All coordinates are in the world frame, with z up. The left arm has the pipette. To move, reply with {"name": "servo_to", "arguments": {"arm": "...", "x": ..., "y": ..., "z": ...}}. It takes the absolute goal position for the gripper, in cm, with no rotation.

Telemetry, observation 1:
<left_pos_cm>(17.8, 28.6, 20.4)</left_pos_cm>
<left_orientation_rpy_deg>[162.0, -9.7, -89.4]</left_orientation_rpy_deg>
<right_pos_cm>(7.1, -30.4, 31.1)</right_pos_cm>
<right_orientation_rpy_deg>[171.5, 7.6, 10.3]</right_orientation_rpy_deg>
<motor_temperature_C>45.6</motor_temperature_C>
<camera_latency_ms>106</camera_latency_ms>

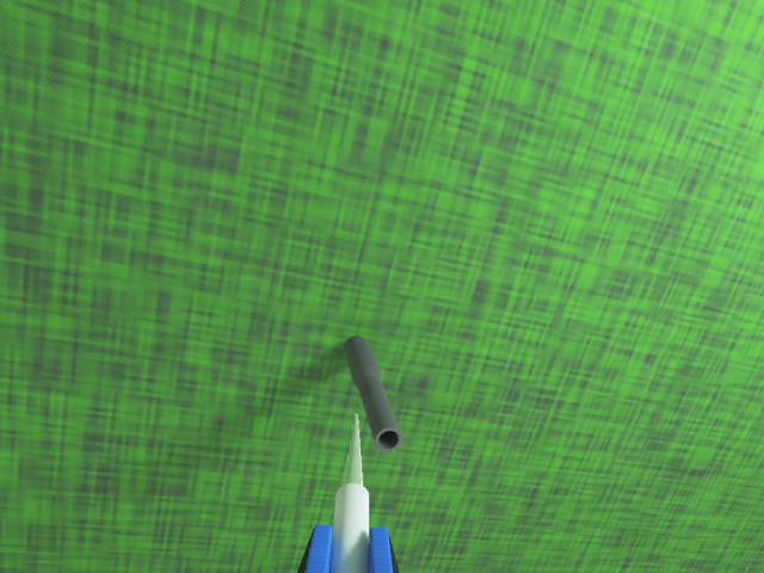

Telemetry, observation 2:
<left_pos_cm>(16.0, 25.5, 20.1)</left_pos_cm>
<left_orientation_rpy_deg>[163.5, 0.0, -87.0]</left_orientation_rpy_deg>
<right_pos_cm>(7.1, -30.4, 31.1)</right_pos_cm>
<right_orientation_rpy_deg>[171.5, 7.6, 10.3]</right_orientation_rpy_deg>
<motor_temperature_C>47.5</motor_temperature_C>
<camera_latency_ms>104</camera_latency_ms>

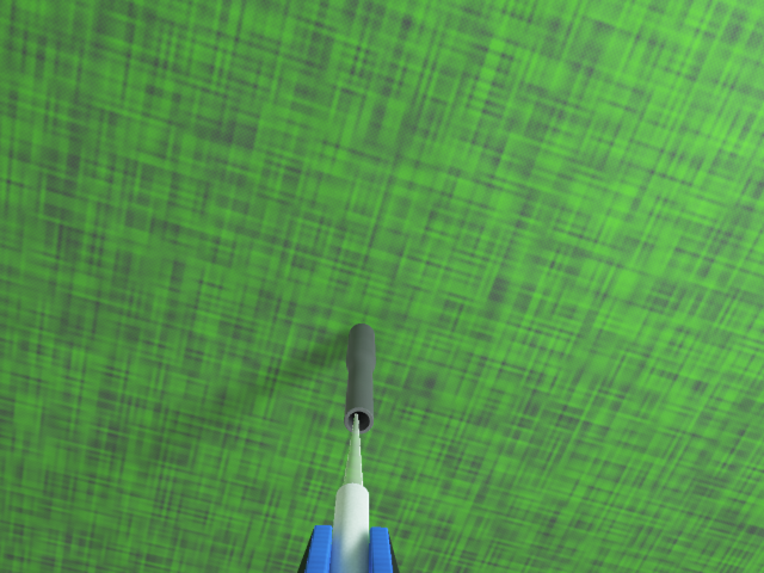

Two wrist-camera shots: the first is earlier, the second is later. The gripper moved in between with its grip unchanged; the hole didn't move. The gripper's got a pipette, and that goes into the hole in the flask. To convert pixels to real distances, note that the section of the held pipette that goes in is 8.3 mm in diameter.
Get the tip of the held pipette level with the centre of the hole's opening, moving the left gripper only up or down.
{"name": "servo_to", "arguments": {"arm": "left", "x": 16.0, "y": 25.5, "z": 20.1}}
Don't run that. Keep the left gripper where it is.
{"name": "servo_to", "arguments": {"arm": "left", "x": 16.0, "y": 25.5, "z": 20.1}}
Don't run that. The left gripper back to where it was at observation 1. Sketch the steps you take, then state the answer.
Now at (16.0, 25.5, 20.1)
Move by (1.8, 3.1, 0.3)
x: 16.0 + 1.8 = 17.8
y: 25.5 + 3.1 = 28.6
z: 20.1 + 0.3 = 20.4
Final answer: {"name": "servo_to", "arguments": {"arm": "left", "x": 17.8, "y": 28.6, "z": 20.4}}
